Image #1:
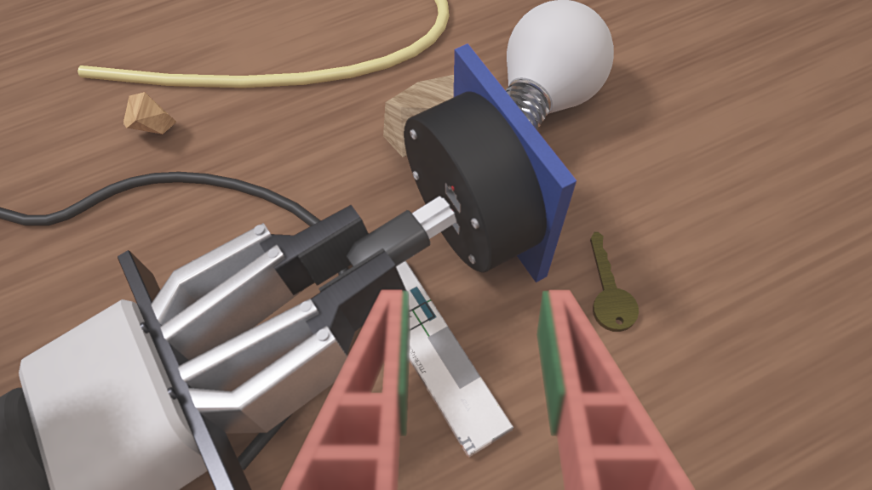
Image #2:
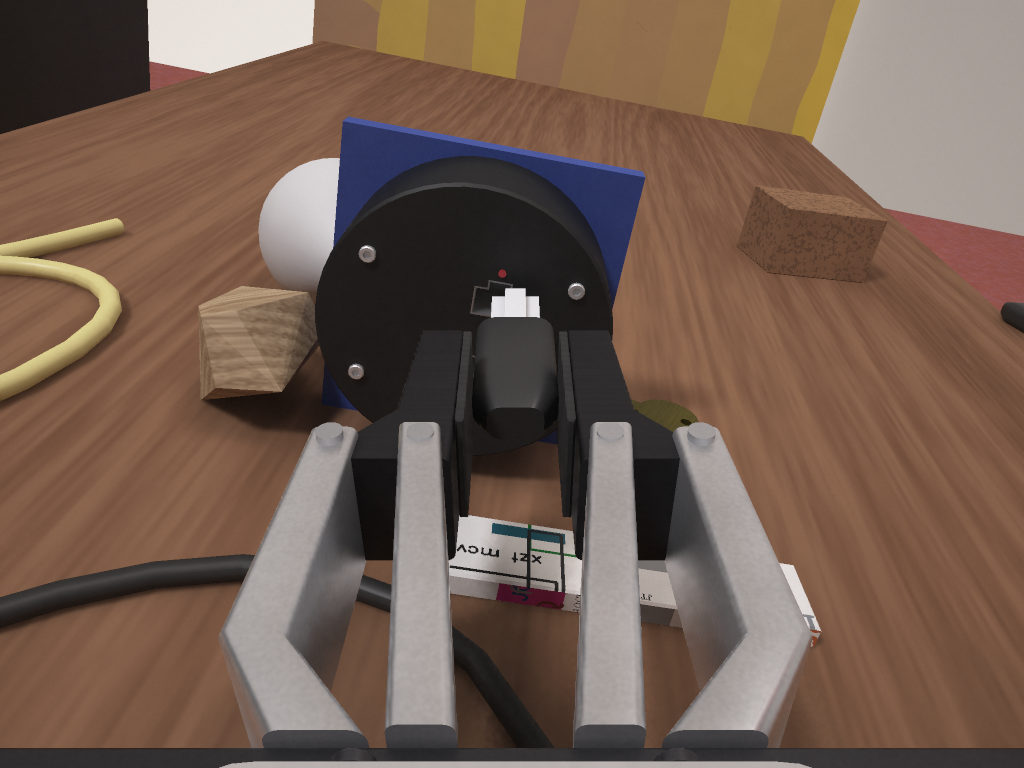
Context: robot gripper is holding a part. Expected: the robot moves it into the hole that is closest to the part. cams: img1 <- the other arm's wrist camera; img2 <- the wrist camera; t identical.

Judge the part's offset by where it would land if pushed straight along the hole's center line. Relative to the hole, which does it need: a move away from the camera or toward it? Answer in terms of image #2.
away
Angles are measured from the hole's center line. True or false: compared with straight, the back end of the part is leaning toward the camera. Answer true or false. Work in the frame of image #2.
false
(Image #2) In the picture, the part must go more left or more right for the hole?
More left
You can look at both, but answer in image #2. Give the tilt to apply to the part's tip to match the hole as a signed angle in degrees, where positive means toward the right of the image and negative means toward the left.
+2.8°
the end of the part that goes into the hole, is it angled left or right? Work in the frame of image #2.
left
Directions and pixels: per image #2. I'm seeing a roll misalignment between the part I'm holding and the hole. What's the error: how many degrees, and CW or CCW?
9.9° CCW
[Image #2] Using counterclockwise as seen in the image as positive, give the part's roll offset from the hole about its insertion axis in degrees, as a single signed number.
9.9
